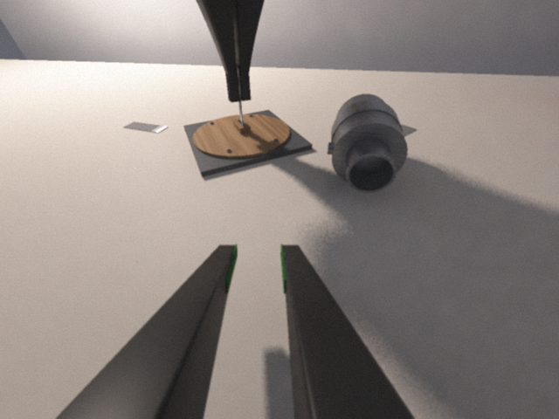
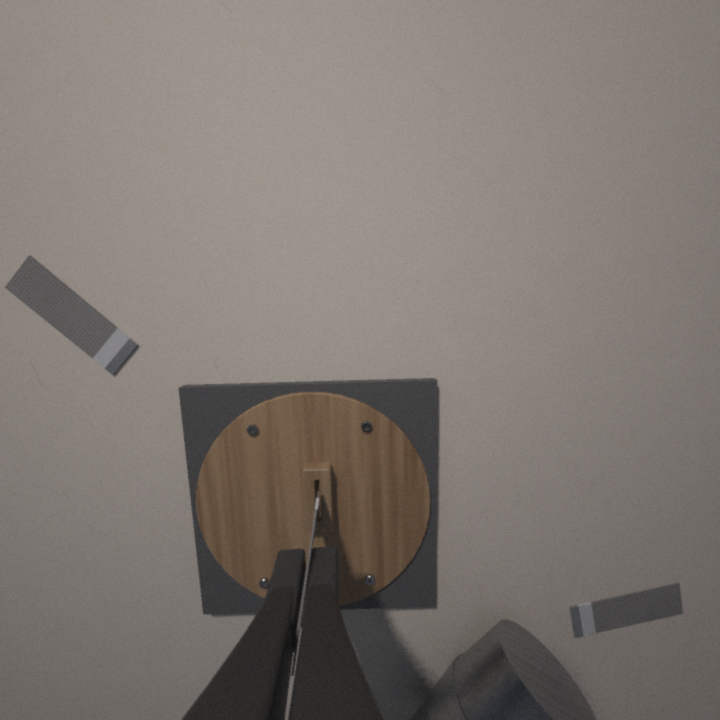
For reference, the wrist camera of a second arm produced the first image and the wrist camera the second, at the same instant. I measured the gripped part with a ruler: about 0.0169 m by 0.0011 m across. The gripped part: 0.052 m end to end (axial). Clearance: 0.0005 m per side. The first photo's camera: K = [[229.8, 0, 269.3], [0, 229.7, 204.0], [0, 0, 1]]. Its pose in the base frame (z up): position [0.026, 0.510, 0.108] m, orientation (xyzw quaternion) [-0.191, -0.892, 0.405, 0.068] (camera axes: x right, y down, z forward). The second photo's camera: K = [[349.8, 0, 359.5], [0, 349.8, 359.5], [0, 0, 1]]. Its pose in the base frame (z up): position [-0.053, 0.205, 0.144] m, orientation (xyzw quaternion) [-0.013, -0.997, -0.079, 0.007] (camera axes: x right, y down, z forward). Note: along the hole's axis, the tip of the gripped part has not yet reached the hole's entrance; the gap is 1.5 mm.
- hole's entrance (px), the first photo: (241,122)
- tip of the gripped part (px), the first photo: (241,122)
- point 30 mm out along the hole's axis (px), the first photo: (237,91)
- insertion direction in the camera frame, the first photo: [0.03, 0.75, 0.66]
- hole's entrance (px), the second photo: (317,501)
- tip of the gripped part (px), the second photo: (316,508)
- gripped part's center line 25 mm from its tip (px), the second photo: (308,562)
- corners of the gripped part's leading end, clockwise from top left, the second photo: (317,490), (320,491), (315,525), (313,525)
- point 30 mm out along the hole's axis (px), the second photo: (307,553)
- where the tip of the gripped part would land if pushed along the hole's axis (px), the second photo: (317,506)
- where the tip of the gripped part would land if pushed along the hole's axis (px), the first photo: (241,123)
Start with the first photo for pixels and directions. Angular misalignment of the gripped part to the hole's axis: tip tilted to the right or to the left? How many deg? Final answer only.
left, 2.0°
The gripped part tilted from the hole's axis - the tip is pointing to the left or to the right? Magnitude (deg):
left, 2.0°
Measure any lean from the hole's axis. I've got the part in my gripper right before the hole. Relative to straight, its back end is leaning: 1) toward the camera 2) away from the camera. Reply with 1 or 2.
1
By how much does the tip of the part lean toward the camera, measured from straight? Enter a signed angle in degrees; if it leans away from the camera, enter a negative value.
-8.6°
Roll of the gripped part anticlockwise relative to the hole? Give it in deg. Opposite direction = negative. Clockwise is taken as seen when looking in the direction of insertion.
-9.5
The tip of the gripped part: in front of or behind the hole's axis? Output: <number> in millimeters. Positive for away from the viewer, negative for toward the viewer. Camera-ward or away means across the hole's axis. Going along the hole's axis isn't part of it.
-2.3
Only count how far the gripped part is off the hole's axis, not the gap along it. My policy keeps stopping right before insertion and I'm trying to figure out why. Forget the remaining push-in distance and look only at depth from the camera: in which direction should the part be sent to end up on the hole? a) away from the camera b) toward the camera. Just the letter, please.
a
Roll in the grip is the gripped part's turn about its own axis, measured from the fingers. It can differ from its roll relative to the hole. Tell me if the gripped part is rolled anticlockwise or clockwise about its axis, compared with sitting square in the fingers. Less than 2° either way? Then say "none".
clockwise
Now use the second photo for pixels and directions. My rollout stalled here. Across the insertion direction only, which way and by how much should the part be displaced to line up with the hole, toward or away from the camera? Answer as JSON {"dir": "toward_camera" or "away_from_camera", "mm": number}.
{"dir": "toward_camera", "mm": 2.4}
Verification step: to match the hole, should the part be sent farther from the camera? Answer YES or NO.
NO
